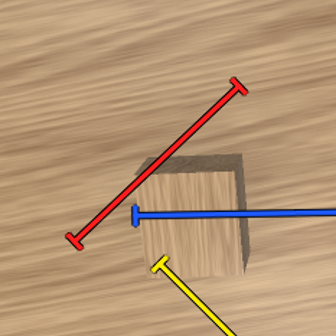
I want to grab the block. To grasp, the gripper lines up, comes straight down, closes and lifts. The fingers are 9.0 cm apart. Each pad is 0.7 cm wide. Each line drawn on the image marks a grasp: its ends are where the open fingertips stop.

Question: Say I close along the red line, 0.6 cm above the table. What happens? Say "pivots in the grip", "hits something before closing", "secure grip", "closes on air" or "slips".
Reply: slips
